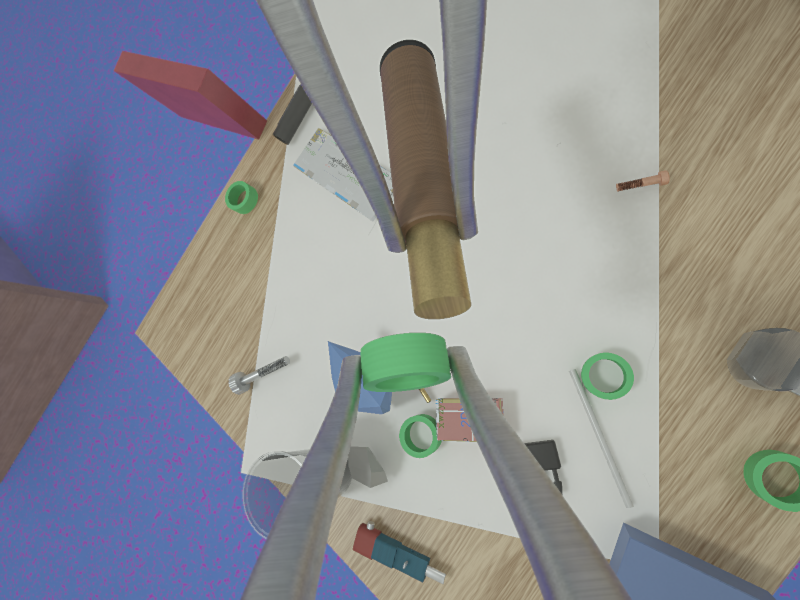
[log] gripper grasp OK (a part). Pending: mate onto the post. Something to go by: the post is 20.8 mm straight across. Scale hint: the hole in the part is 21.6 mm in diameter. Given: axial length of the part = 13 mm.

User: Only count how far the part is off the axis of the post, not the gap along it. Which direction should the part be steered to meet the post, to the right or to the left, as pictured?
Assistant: It should be steered to the right.

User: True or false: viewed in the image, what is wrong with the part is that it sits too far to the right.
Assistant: False

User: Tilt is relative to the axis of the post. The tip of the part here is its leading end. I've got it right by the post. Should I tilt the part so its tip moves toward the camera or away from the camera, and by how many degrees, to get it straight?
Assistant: Tip away from the camera, 2°

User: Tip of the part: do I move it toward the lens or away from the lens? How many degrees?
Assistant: Away from the lens, 2°

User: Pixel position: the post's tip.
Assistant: (442,308)

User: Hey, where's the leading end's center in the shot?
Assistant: (402,346)

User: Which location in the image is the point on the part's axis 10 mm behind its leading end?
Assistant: (406,374)

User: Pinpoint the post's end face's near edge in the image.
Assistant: (442,296)

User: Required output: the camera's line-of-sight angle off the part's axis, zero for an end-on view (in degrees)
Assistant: 74 deg

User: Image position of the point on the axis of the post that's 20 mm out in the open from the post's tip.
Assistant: (450,362)

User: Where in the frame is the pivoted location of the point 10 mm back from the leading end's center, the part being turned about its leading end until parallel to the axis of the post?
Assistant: (405,374)

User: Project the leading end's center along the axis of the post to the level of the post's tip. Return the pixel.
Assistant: (399,313)
